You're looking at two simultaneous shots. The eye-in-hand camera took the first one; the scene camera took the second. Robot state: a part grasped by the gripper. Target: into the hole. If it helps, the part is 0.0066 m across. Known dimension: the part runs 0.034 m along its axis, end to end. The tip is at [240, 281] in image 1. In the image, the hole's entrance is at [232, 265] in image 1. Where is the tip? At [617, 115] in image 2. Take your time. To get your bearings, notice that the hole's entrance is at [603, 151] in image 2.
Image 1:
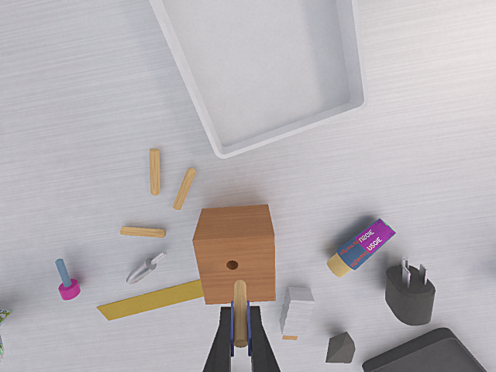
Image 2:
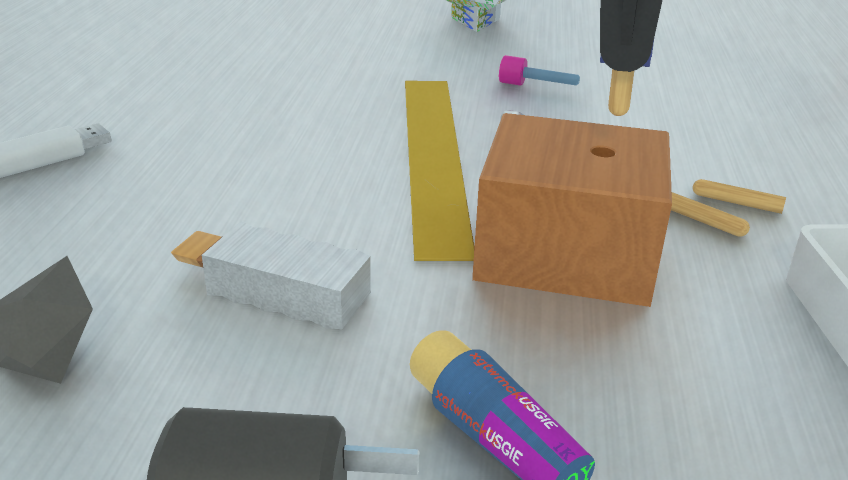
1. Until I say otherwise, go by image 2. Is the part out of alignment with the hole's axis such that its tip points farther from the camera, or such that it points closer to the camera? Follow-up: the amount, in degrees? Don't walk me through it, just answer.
farther, 1°
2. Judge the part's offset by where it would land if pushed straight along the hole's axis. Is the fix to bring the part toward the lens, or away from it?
Away from the lens, 5.3 mm.
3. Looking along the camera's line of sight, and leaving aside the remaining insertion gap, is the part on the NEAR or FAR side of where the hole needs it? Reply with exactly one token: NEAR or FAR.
NEAR
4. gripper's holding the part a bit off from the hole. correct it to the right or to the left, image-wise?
to the left
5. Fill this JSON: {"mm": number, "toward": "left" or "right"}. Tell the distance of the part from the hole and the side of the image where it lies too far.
{"mm": 2.7, "toward": "right"}
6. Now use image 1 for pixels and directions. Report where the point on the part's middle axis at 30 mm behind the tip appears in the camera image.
[240, 334]
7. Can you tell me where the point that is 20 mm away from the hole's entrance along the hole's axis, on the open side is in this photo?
[231, 291]
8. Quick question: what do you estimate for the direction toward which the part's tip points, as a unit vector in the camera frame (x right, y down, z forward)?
[-0.02, -0.45, 0.89]
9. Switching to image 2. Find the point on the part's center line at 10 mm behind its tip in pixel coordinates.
[621, 84]
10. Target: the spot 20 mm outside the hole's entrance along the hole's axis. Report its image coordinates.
[612, 93]
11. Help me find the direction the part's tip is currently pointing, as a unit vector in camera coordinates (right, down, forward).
[0.01, 0.84, 0.54]
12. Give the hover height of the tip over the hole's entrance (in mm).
15.4 mm
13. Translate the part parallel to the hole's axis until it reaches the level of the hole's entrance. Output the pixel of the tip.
[610, 159]
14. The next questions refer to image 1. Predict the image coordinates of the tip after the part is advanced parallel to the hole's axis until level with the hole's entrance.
[240, 262]
